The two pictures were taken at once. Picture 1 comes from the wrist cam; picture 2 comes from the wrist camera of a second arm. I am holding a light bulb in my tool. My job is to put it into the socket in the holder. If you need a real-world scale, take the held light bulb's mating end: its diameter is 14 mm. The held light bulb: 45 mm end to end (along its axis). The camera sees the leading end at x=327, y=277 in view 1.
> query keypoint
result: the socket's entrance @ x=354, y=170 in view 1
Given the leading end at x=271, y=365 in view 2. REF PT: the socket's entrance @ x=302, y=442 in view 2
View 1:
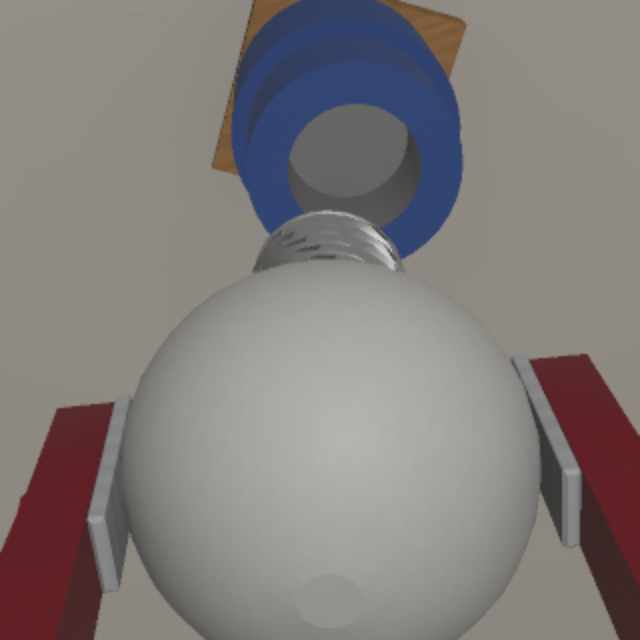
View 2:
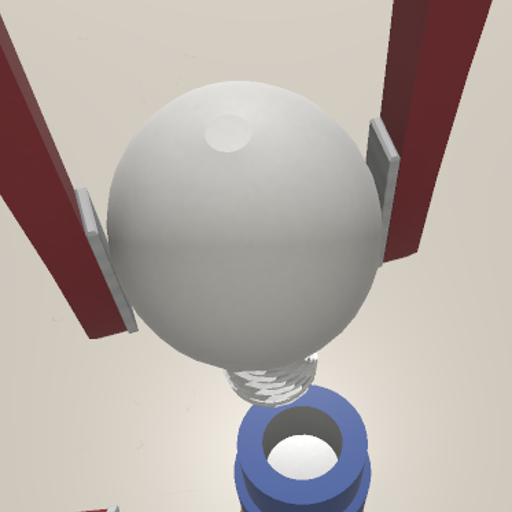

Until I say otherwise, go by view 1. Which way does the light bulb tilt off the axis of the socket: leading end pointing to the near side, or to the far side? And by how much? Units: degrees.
2° to the near side
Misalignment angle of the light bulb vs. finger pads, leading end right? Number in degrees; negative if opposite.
3
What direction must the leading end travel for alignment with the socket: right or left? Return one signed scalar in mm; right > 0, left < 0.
4.7
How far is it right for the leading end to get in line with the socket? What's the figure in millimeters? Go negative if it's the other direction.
4.7
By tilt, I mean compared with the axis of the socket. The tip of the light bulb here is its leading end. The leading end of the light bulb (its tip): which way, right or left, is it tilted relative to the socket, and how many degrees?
Right, 3°
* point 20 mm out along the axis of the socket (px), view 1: x=368, y=227
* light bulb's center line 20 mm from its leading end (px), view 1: x=328, y=386
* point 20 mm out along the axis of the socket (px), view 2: x=302, y=394
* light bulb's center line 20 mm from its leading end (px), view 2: x=257, y=292
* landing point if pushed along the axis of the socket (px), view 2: x=278, y=449
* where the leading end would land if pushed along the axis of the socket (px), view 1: x=313, y=174
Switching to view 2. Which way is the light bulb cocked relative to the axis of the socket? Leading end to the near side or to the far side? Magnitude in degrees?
3° to the far side
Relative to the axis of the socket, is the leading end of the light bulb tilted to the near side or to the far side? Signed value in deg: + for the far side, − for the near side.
3
